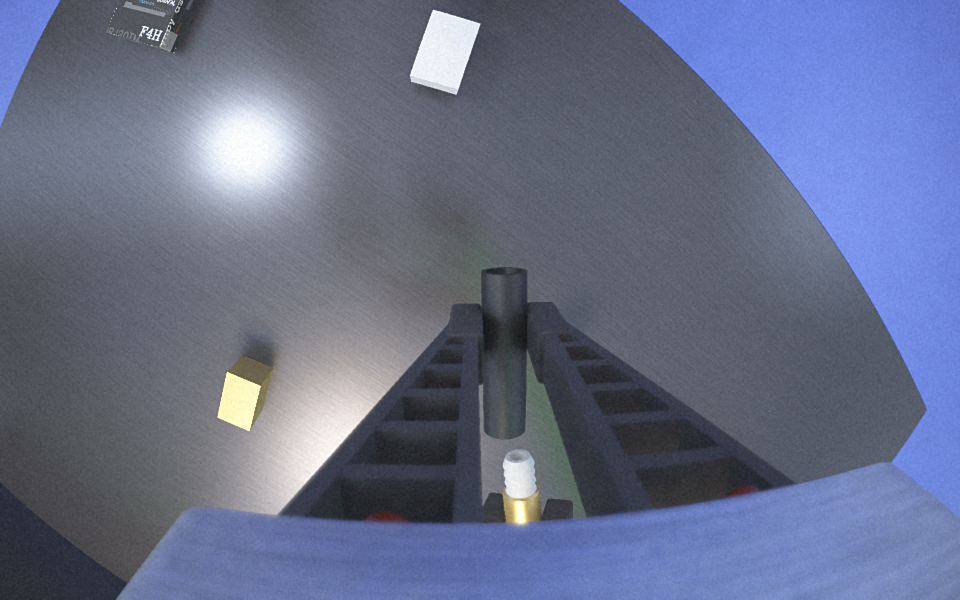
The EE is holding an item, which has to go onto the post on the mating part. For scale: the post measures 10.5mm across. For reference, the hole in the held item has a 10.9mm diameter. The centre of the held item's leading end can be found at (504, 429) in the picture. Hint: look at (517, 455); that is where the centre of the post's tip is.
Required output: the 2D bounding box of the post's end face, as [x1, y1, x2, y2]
[505, 449, 530, 462]
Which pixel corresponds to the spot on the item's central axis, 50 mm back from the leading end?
(504, 279)
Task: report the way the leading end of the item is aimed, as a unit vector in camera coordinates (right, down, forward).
[0.02, 0.97, 0.24]
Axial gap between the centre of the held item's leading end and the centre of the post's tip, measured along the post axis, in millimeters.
7.3 mm
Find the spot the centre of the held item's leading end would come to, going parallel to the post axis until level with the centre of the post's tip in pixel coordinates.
(506, 448)
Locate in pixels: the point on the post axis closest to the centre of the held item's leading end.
(515, 437)
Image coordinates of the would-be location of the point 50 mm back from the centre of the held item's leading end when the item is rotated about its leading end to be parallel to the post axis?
(487, 281)
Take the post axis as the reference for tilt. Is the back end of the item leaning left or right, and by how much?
Right, 6°
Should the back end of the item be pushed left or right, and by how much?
Left, 6°
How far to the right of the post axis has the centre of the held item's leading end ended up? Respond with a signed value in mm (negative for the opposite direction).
-3.4
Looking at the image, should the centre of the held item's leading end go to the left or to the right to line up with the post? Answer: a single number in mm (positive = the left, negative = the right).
-3.4
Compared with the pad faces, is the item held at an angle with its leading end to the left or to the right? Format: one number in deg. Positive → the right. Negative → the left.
0
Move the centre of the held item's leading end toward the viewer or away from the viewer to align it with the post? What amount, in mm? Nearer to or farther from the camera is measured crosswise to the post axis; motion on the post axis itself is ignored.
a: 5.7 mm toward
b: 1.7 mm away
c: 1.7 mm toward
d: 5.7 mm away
a
